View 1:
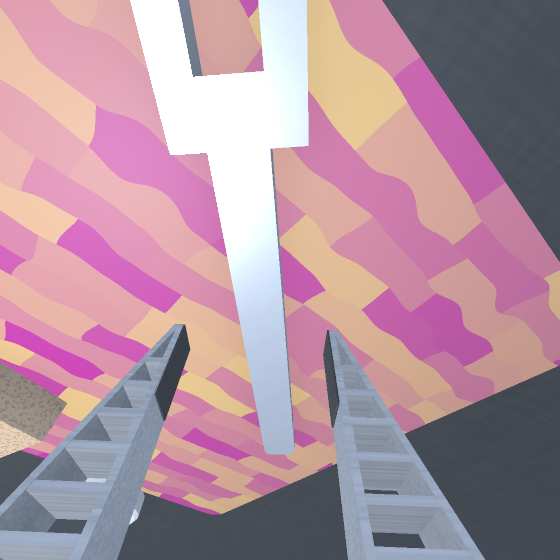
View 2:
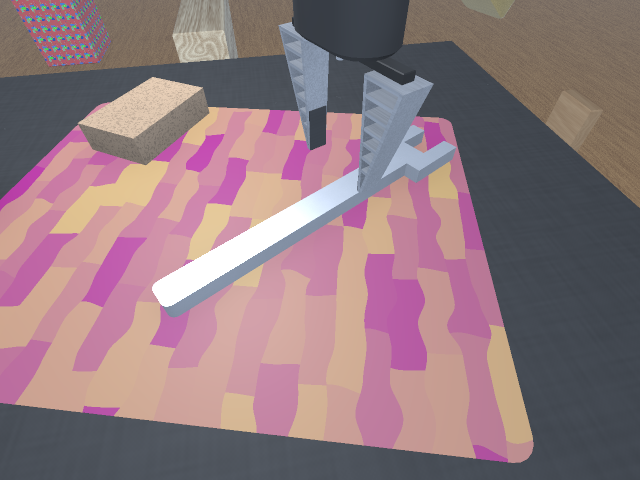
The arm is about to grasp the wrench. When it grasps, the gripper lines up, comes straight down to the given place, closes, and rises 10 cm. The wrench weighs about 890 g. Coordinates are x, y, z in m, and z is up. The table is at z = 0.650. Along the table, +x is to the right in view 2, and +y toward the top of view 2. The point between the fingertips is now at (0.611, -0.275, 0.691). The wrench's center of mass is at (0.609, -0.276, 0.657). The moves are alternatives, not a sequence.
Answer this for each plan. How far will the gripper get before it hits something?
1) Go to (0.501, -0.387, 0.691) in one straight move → All the way
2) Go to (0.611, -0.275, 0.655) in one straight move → All the way
